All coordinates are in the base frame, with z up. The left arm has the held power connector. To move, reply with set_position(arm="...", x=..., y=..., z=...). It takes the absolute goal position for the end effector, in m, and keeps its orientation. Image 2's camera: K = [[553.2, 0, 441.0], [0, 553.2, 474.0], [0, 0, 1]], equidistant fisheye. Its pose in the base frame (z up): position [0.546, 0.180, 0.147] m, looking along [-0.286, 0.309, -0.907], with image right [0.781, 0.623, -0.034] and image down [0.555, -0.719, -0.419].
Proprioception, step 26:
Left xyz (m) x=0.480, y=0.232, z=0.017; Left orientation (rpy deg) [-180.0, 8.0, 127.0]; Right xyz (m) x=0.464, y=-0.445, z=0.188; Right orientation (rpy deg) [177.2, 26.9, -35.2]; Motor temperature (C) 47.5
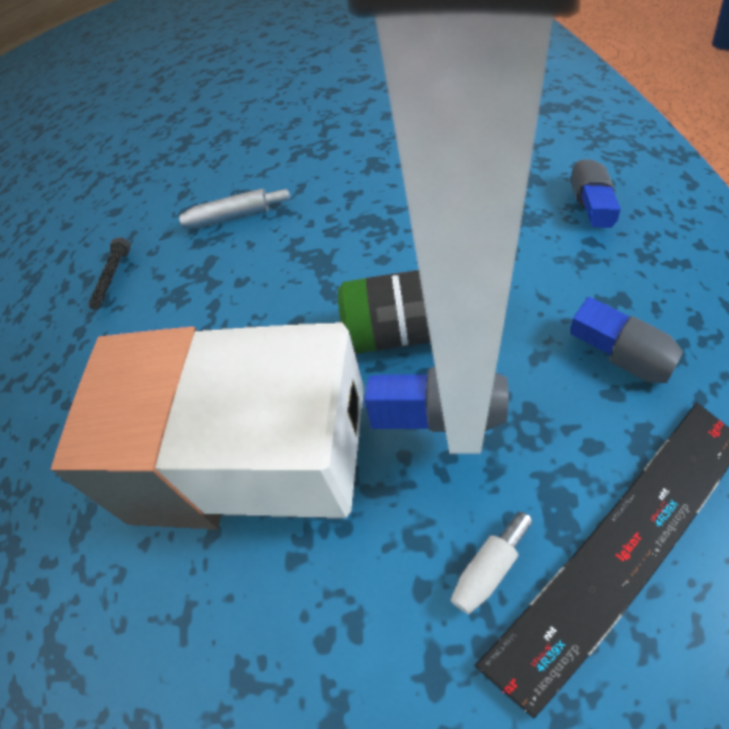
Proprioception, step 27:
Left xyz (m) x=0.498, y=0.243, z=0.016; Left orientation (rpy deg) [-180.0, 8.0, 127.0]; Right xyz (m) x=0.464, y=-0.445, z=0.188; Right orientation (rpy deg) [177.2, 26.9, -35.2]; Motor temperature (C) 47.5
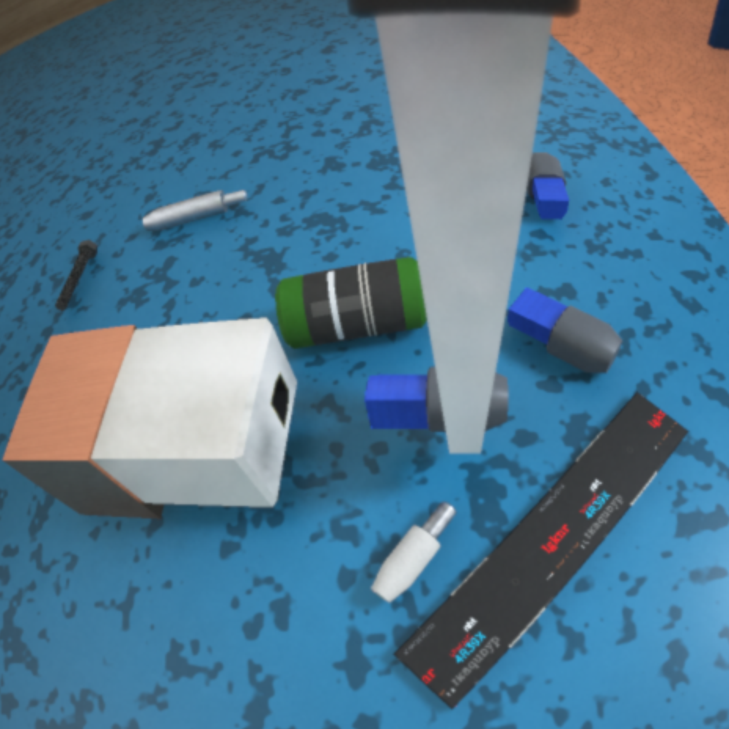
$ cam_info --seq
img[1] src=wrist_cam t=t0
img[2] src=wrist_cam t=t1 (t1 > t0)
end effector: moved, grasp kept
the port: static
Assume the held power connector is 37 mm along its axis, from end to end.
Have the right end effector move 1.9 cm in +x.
set_position(arm="right", x=0.483, y=-0.445, z=0.188)
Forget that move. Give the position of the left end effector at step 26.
x=0.480, y=0.232, z=0.017
